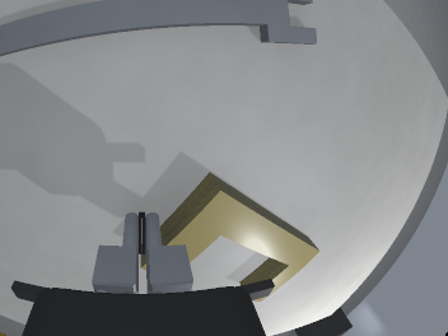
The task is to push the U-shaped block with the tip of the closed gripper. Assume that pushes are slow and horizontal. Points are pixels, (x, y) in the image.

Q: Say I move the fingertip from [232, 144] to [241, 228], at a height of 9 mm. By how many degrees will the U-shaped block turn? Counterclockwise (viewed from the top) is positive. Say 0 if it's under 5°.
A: 19
